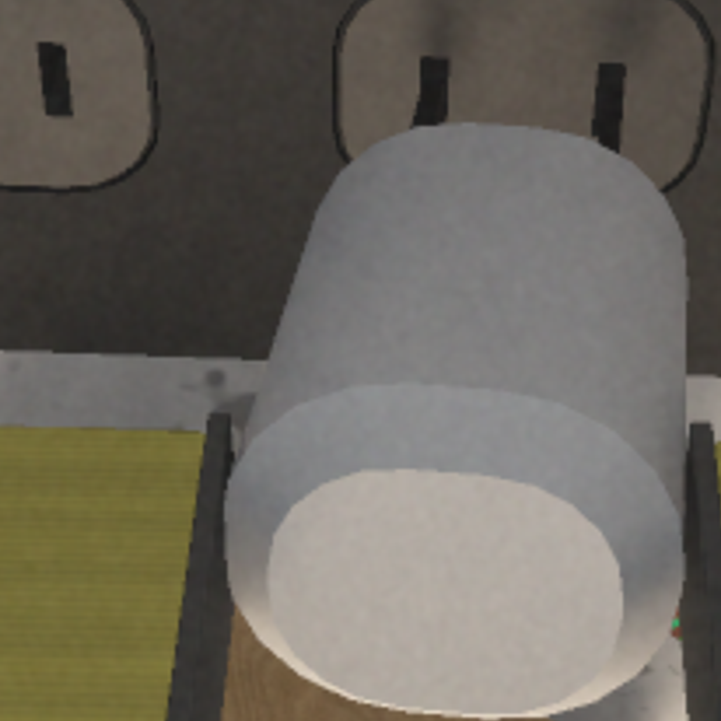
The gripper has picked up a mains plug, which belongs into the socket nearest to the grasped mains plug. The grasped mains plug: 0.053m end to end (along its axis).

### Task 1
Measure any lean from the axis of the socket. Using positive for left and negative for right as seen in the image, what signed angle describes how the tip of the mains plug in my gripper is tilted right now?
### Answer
-5°

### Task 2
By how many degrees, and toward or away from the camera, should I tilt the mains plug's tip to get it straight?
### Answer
13 degrees, toward the camera.

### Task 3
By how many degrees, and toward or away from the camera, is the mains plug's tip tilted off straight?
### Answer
13 degrees, away from the camera.

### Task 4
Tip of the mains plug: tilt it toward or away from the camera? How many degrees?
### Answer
Toward, 13°
